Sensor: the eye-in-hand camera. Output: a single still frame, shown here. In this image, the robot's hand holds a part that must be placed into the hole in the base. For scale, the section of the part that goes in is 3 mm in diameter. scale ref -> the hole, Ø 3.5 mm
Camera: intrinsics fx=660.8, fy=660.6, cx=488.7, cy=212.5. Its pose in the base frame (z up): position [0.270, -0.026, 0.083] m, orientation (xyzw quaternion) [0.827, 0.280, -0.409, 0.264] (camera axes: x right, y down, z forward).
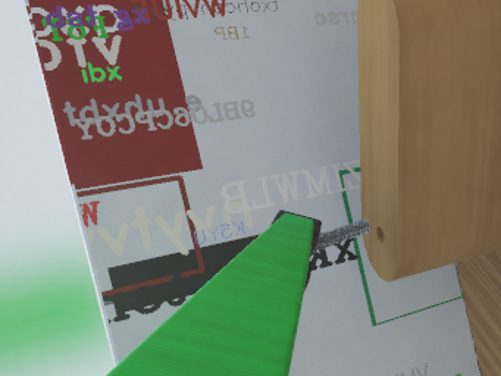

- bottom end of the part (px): x=367, y=225
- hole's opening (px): x=380, y=234
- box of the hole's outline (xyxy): [376, 226, 384, 243]
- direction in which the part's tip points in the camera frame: [0.79, -0.31, 0.52]
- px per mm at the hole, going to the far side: 1.8
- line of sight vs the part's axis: 68.7°
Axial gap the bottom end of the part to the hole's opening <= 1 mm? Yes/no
no
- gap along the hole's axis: 3 mm
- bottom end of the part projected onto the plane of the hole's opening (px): x=380, y=221
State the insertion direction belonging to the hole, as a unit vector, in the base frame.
[0.00, 0.00, -1.00]
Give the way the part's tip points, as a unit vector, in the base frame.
[-0.08, 0.07, -0.99]
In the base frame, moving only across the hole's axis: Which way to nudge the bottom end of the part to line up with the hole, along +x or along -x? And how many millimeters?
1 mm +x
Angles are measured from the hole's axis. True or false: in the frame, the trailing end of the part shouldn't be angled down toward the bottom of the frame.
True
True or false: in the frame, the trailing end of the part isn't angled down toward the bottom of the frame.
False
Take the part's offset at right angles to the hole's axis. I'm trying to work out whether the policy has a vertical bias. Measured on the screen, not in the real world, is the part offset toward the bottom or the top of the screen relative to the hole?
Top
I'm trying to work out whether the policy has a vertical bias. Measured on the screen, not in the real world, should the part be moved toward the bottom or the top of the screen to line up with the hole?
Bottom
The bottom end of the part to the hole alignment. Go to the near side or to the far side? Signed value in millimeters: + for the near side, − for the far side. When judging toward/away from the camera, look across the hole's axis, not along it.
-2
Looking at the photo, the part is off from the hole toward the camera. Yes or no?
Yes
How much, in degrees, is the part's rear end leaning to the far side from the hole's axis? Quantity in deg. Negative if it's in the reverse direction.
-0.1
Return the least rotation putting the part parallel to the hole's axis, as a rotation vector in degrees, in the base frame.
[-4, -5, 0]
